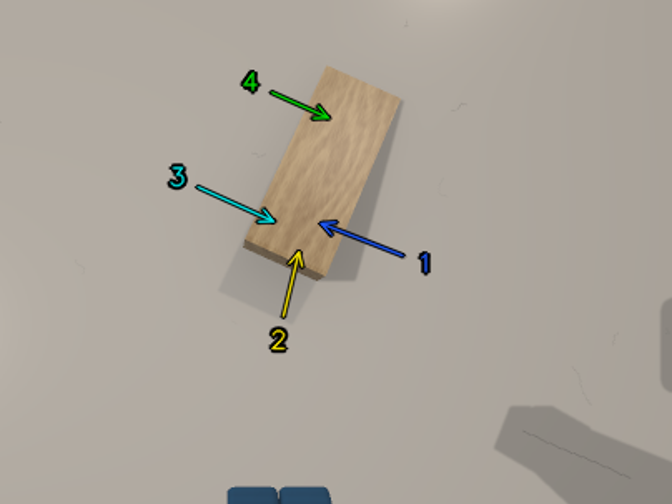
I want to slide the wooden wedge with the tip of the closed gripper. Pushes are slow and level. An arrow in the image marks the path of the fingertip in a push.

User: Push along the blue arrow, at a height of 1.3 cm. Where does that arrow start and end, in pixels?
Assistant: From (402, 255) to (321, 223)

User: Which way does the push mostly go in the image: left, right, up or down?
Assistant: left

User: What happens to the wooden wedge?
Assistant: It slides, and turns clockwise by about 20° (seen from above).
